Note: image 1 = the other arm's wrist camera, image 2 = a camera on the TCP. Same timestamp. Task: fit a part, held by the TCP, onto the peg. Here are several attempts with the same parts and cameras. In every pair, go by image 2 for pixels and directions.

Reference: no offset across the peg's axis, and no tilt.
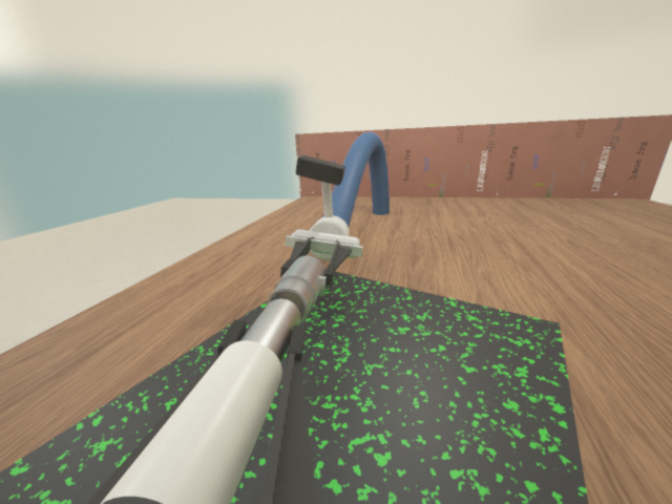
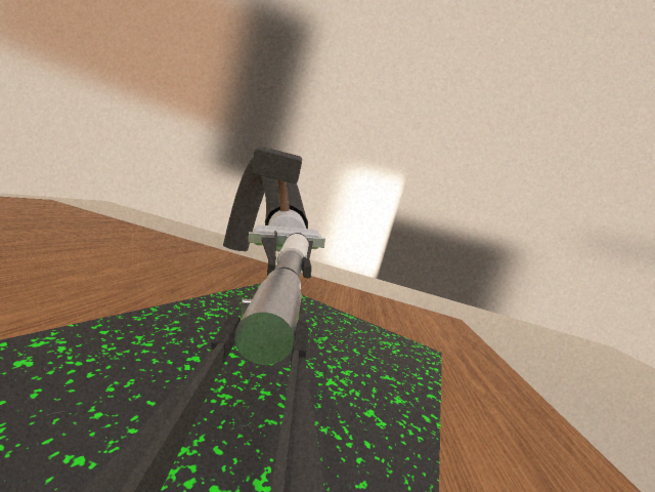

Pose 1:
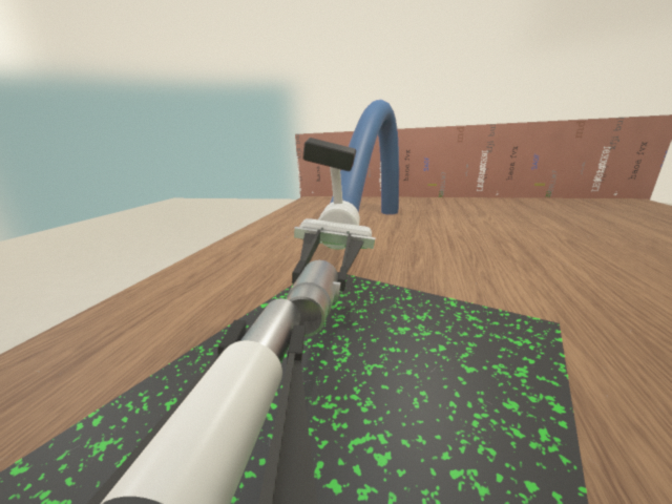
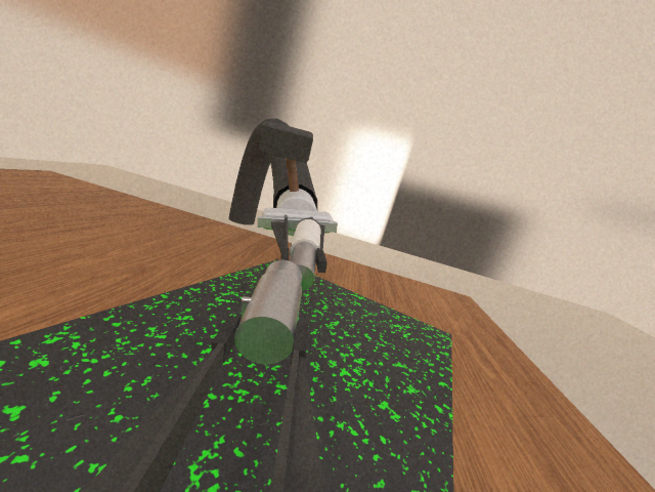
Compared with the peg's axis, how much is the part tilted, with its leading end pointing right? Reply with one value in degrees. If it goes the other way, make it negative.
0
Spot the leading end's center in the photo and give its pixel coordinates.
(283, 276)
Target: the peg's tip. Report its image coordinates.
(299, 278)
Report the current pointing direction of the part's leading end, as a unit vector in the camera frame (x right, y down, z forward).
[-0.01, -0.37, 0.93]
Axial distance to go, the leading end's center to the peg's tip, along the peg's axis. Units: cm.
0.13 cm

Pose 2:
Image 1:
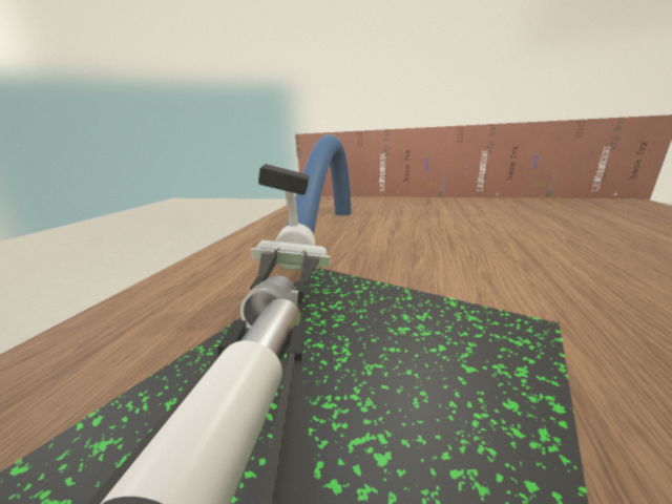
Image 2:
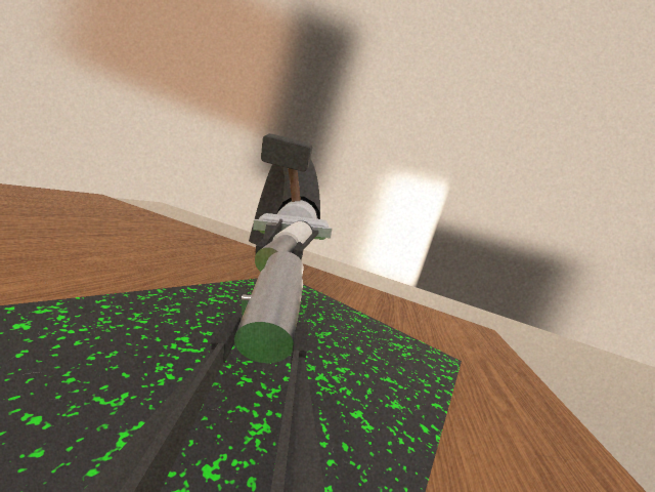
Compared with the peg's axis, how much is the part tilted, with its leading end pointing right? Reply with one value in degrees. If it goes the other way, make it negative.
-6
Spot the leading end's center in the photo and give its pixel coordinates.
(284, 267)
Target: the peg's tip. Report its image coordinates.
(268, 261)
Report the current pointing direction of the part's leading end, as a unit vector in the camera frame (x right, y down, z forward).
[0.02, -0.49, 0.87]
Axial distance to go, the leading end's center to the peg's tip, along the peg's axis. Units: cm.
0.45 cm
